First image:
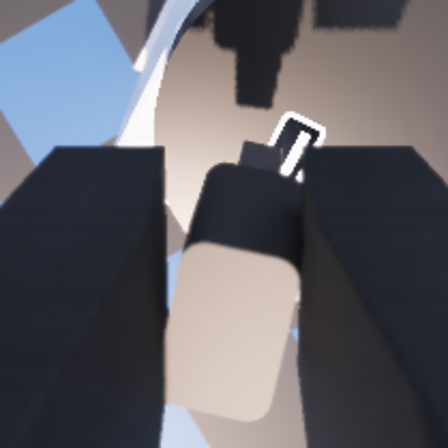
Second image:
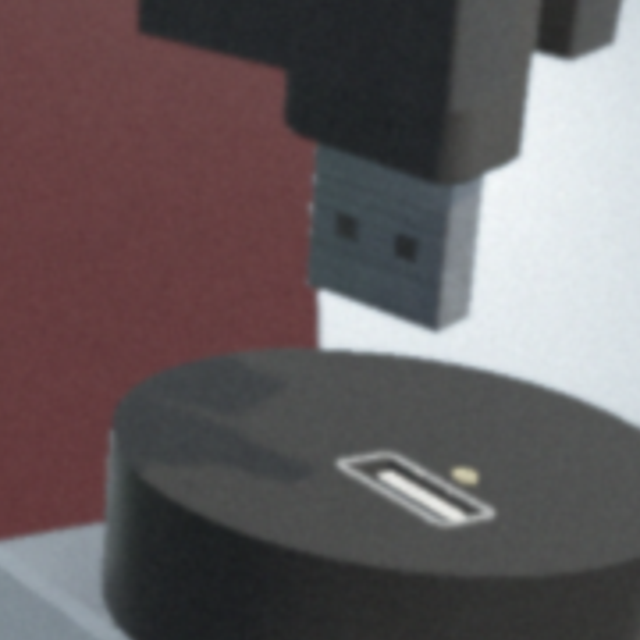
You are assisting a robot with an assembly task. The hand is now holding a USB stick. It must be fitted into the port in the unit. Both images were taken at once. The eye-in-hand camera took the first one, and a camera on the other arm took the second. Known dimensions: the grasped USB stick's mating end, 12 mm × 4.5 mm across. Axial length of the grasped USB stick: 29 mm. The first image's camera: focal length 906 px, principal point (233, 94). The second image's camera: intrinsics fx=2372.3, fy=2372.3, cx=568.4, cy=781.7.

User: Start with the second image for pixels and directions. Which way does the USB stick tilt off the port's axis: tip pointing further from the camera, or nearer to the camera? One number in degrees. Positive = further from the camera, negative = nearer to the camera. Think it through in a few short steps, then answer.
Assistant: If it were straight, the USB stick would be seen about 72° from end-on
It's seen about 67° from end-on
Its back end leans 72 - 67 = 5° nearer to the camera, so its tip points further from the camera
Answer: 5
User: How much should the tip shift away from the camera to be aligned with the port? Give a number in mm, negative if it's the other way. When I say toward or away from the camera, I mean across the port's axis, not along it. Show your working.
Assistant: The second image: tip at (387, 303), port at (414, 488)
The first image: tip at (253, 192), port at (283, 164)
Let g be the gap along the axis, d the offset away from the second image's camera, and s the offset to the right in the second image
s ≈ -3.8 mm
In the second image it looks 13.2 mm out along the axis: 0.93 g + 0.37 d = 13.2
In the first image it looks -3.8 mm across the axis (right is positive): 0.98 d + 0.22 s = -3.8
Solving: g = 15.4 mm, d = -3.0 mm
Answer: 3.0
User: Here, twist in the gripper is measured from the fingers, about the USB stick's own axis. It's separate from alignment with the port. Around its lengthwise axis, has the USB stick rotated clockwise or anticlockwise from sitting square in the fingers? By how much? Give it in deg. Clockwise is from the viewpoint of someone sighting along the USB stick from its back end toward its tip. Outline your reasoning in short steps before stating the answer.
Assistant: Across its tip, its midline runs from (322, 278) to (454, 328)
Square in the fingers, that would run from (314, 282) to (462, 323)
So it's rolled about 11° clockwise
Answer: 11° clockwise
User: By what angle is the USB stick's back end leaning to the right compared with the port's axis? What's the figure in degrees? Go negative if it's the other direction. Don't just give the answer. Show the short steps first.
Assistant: Tip at (387, 303)
10 mm back along its center line: (399, 172)
If it were straight, that would be at (404, 169)
The difference has a component of 4.6 px to the left
At about 14.01 px/mm, that's 4.6 / 14.01 = 0.3 mm
Its back end leans asin(0.3 / 10) = 2° that way, so its tip points to the right
Answer: -2
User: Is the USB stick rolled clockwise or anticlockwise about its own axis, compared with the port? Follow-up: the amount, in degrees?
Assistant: 16° anticlockwise
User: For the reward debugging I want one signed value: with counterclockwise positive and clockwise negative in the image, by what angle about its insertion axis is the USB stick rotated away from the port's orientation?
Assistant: 16°
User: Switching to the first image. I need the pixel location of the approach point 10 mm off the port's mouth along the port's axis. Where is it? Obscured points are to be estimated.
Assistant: (287, 194)
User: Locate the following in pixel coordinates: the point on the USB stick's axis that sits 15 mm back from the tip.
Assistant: (241, 253)
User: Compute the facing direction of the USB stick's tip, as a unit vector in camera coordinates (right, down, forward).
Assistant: [0.10, -0.28, 0.95]
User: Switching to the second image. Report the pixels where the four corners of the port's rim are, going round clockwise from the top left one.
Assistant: (343, 464), (389, 456), (488, 513), (442, 522)
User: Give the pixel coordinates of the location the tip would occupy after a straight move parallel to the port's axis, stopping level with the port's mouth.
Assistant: (363, 496)
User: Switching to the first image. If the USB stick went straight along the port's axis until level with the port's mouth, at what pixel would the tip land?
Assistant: (250, 146)
